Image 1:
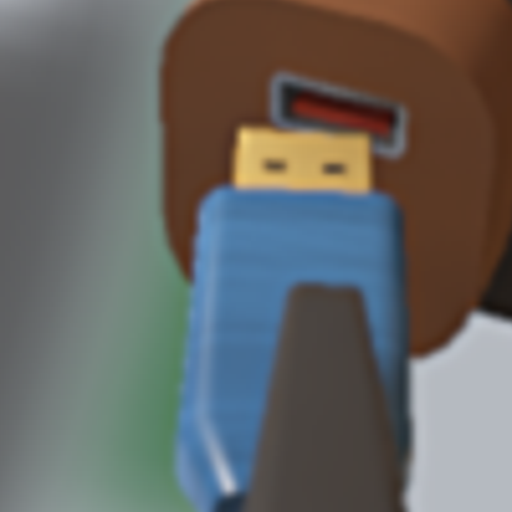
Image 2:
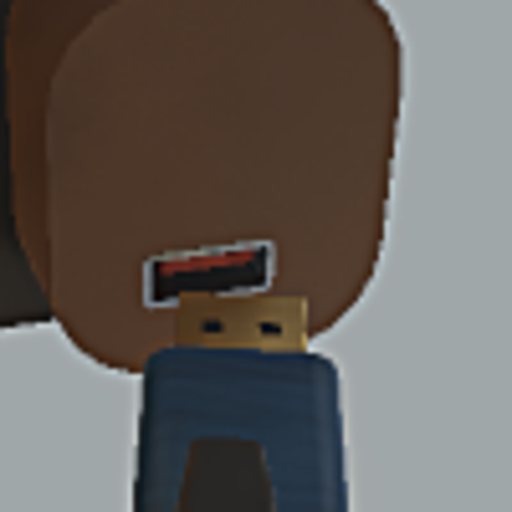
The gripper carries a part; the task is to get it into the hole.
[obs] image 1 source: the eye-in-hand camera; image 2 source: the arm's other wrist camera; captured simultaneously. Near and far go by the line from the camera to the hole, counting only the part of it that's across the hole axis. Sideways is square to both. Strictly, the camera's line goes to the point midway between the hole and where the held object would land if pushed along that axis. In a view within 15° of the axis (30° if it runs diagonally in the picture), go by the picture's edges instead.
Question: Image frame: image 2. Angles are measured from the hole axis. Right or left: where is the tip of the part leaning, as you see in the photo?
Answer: right
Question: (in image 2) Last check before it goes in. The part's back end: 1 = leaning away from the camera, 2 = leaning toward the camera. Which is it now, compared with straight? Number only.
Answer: 2
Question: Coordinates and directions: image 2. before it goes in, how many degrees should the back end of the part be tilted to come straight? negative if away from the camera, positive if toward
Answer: -10°
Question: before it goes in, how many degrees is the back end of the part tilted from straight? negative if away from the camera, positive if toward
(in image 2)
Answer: +10°
